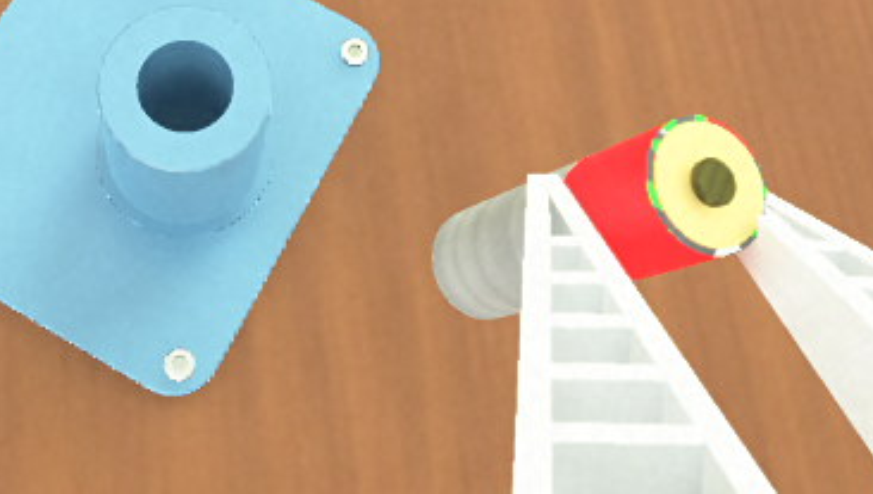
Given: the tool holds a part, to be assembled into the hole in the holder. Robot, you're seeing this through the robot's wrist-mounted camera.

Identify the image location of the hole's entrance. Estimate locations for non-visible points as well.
(185, 85)
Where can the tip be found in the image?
(480, 264)
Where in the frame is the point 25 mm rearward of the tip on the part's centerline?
(579, 229)
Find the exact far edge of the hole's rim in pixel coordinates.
(200, 42)
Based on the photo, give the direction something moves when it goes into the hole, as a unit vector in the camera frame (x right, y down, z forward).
[-0.05, 0.44, 0.90]
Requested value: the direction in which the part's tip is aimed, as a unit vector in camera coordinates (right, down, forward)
[-0.33, 0.37, 0.87]
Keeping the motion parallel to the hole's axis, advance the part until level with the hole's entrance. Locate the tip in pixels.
(455, 293)
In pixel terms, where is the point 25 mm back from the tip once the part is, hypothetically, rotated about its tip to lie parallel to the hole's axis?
(520, 215)
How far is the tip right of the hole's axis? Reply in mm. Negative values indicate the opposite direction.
46.8
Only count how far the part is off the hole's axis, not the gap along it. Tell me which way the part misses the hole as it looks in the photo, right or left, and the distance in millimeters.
Right, 46.8 millimeters
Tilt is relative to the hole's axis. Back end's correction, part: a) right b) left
b
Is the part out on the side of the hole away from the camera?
No
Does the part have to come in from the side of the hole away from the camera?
No
